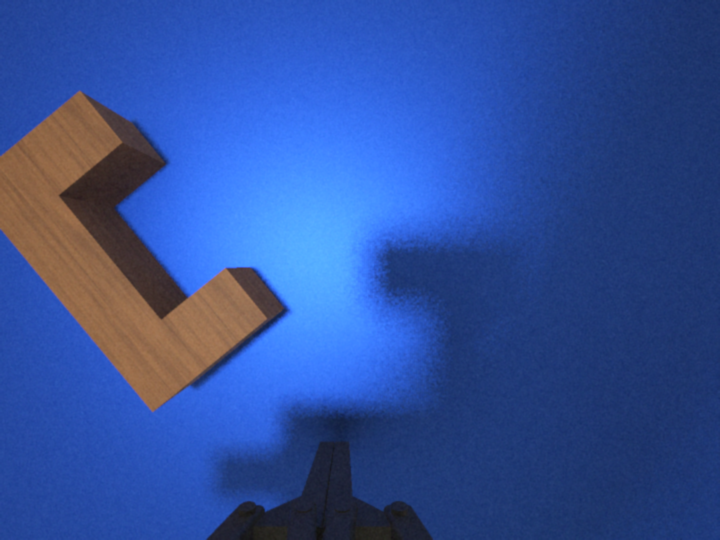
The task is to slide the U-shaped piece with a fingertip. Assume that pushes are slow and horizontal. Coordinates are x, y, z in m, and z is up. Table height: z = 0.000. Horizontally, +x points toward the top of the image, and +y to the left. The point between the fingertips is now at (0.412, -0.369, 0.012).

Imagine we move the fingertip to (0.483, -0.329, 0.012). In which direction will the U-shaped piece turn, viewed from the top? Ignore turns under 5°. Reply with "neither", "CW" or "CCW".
CCW

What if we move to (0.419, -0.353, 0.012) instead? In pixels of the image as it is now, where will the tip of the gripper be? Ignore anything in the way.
(294, 441)

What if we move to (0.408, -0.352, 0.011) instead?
(290, 468)

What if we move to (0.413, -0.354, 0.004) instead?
(298, 448)
